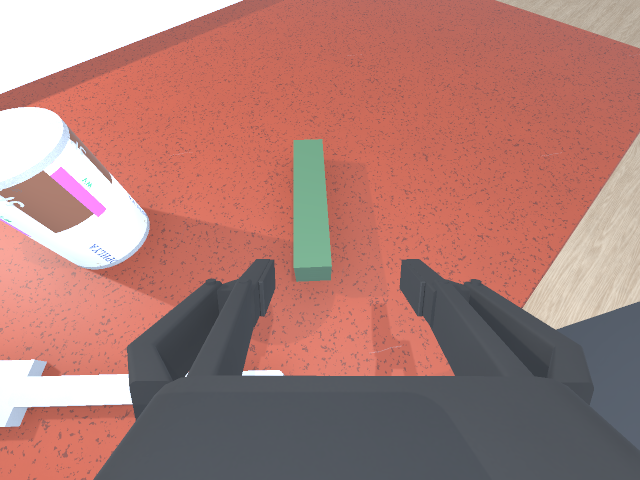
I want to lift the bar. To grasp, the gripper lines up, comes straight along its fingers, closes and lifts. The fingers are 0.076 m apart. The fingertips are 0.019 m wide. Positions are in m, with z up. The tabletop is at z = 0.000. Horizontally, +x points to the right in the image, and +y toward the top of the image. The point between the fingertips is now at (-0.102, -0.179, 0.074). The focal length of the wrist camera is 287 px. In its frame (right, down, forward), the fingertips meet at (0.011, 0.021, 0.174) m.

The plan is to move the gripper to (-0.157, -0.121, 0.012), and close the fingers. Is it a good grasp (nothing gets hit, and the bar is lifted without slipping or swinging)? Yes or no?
No

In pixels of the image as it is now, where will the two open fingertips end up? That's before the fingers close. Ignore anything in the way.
(228, 242) and (313, 242)

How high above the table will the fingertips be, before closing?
0.012 m

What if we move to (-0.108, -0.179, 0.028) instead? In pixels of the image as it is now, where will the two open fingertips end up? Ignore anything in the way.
(276, 298) and (378, 299)

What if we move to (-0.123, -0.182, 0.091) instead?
(232, 266) and (370, 267)

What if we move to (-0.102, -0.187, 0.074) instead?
(274, 286) and (402, 286)
